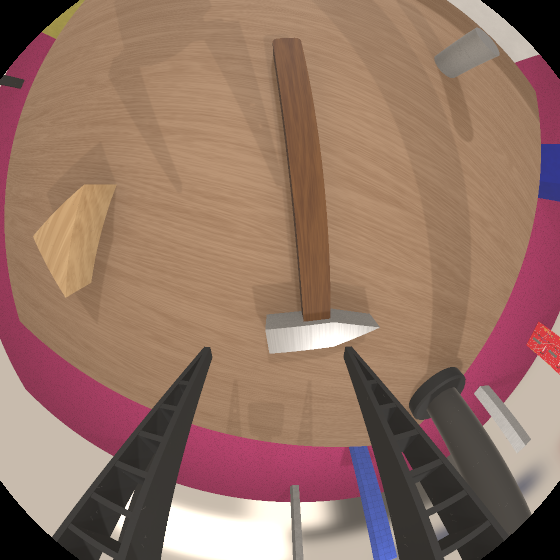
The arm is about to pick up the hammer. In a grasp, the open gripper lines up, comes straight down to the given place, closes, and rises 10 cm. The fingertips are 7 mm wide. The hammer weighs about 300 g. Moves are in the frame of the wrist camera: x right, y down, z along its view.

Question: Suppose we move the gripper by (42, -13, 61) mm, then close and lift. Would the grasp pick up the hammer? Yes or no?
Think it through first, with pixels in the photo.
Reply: Open fingertips: (292, 309) and (372, 307)
Their height above the table: 8 mm
Way in: clear.
The fingers overlap it by 8 mm from their tips.
Width at the pads: 19 mm
Once gripped, the pads press on it head-on.
Weight: about 300 g
Center of mass: (312, 310), 1 mm horizontally from the middle of where it's gripped
The pads can hold that.
Answer: Yes

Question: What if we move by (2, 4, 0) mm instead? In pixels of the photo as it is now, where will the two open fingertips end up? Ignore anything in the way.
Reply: (215, 359) and (347, 358)

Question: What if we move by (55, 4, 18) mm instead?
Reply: (320, 349) and (415, 340)

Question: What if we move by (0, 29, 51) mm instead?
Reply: (235, 366) and (322, 366)

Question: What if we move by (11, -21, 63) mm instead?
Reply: (250, 298) and (334, 298)

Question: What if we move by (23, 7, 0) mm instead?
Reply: (259, 367) and (385, 360)

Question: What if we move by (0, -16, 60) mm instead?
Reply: (235, 305) and (321, 305)

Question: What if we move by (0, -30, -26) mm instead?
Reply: (185, 293) and (368, 293)
